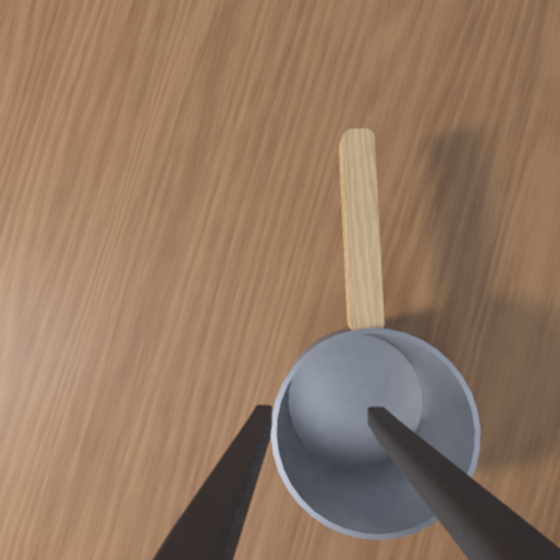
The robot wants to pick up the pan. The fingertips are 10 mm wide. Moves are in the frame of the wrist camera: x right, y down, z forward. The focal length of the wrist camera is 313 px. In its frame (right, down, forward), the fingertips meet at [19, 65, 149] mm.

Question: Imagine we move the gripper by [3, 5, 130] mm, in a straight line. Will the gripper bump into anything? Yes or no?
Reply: Yes

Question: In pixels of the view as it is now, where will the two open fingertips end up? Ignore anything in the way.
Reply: [279, 358] and [330, 358]

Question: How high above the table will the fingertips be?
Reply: -9 mm

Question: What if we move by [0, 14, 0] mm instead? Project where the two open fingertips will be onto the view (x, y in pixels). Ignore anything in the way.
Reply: [272, 444] and [367, 446]

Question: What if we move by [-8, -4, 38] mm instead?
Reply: [261, 380] and [336, 381]
